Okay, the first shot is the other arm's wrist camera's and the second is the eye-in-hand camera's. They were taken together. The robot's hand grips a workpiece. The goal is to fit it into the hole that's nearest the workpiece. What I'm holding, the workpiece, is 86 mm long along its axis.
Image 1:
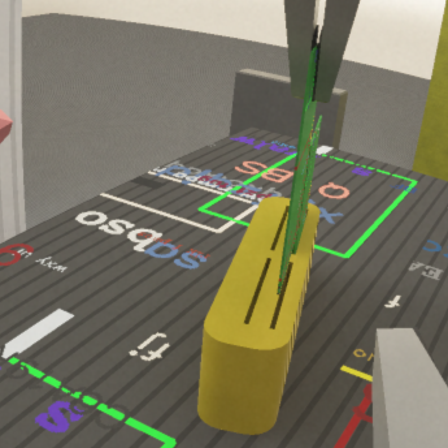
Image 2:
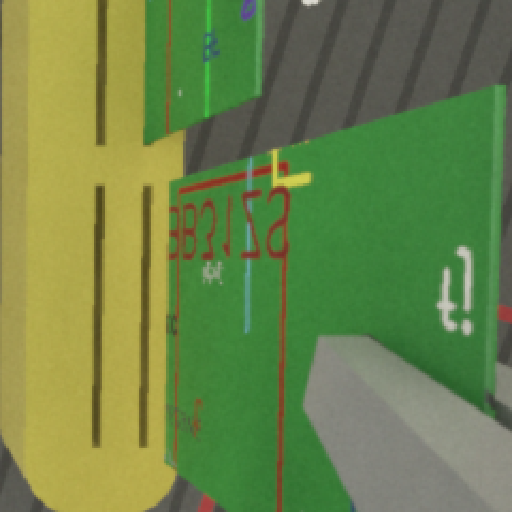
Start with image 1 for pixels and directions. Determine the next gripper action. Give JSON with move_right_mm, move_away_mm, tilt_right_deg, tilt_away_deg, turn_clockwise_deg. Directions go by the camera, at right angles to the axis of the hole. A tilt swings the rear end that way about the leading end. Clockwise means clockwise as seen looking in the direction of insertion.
{"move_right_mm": -0.2, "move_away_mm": 0.0, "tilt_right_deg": 0, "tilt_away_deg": -1, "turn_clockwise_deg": 0}
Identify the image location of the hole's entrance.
(282, 292)
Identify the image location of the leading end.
(287, 261)
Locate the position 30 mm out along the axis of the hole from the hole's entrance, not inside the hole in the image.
(292, 225)
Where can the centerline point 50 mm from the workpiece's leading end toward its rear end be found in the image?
(305, 140)
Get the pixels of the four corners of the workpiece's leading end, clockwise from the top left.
(294, 235), (296, 235), (279, 293), (277, 292)
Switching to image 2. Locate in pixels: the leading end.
(168, 323)
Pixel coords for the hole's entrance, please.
(145, 317)
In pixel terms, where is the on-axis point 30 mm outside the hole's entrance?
(198, 331)
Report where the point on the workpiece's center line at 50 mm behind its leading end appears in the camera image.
(294, 352)
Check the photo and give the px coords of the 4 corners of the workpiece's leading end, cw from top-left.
(168, 188), (173, 188), (169, 455), (164, 455)
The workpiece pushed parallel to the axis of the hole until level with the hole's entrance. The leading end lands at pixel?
(146, 317)
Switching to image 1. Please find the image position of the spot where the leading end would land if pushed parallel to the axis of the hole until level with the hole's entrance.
(283, 292)
